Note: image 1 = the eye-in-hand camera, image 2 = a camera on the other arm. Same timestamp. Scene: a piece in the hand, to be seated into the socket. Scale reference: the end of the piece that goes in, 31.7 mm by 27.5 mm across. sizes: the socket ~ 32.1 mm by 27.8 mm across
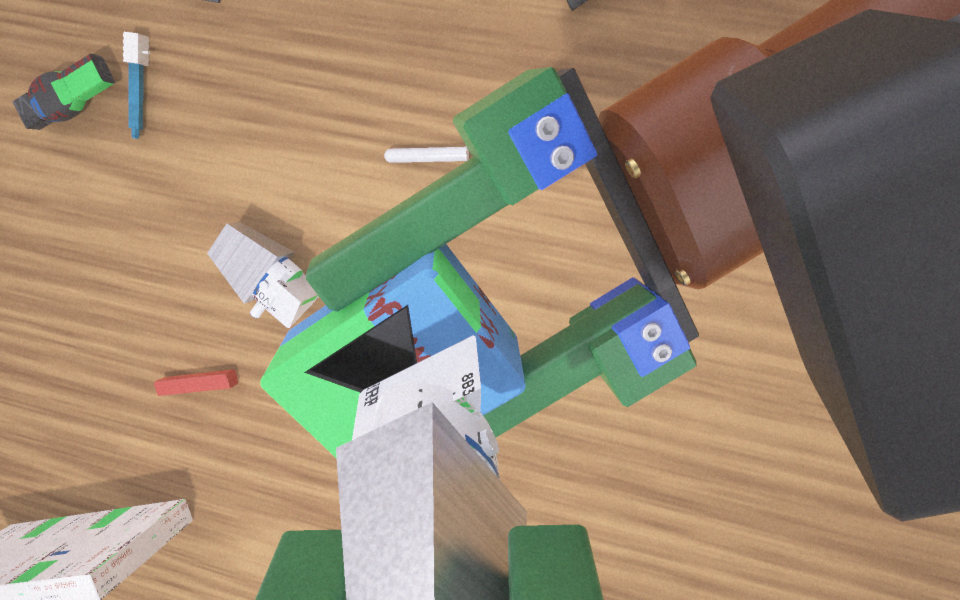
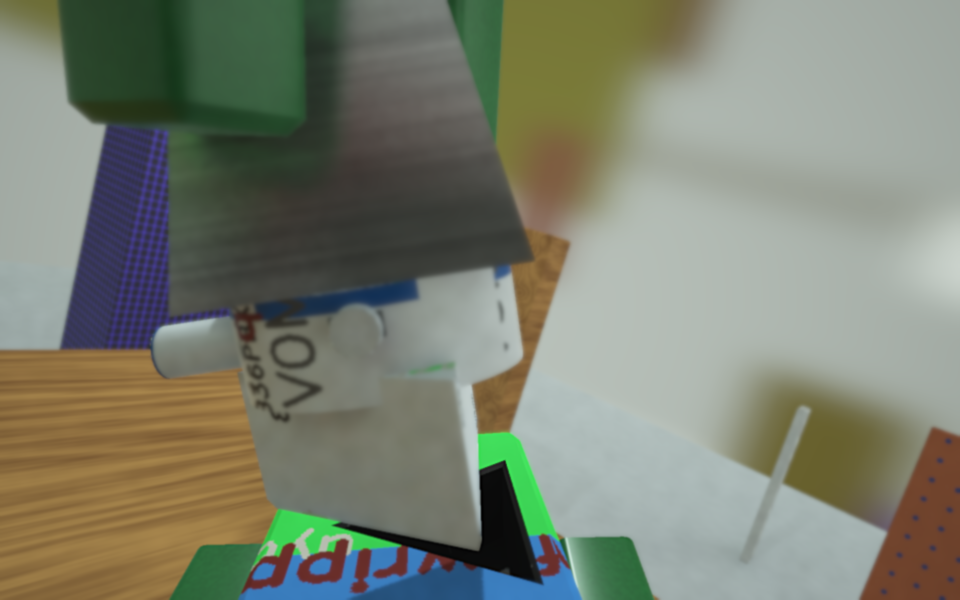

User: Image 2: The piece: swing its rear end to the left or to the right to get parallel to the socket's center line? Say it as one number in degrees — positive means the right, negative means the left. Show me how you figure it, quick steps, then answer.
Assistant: Tip at (409, 488)
50 mm back along its center line: (334, 84)
If it were straight, that would be at (389, 76)
The difference has a component of 57.5 px to the left
At about 9.07 px/mm, that's 57.5 / 9.07 = 6.3 mm
Its rear end leans asin(6.3 / 50) = 7° that way, so its tip points to the right
Final answer: 7
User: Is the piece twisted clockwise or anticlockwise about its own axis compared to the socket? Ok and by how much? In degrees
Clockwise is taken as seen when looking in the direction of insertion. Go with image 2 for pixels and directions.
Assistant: 5° clockwise
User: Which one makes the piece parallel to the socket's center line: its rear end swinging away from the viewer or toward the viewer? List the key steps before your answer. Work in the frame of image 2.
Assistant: If it were straight, the piece would be seen about 60° from end-on
It's seen about 63° from end-on
Its rear end leans 63 - 60 = 3° away from the viewer, so its tip points toward the viewer
Final answer: Toward
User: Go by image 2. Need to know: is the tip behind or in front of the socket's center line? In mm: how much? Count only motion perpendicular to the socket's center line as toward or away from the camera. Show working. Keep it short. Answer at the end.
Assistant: Image 2: tip at (409, 488), socket at (458, 515)
Image 1: tip at (437, 386), socket at (379, 366)
Let g be the gap along the axis, d the offset away from image 2's camera, and s the offset to the right in image 2
s ≈ -6.8 mm
In image 2 it looks 3.5 mm out along the axis: 0.84 g + 0.54 d + 0.02 s = 3.5
In image 1 it looks 14.5 mm across the axis (right is positive): -0.64 d - 0.77 s = 14.5
Solving: g = 13.6 mm, d = -14.5 mm
Final answer: 14.5 mm in front
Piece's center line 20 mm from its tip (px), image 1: (437, 450)
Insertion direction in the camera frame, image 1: [-0.03, -0.44, 0.90]
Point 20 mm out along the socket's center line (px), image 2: (455, 397)
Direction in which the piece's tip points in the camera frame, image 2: [0.15, 0.97, 0.18]
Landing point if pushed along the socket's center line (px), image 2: (414, 581)
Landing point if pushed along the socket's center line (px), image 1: (439, 357)
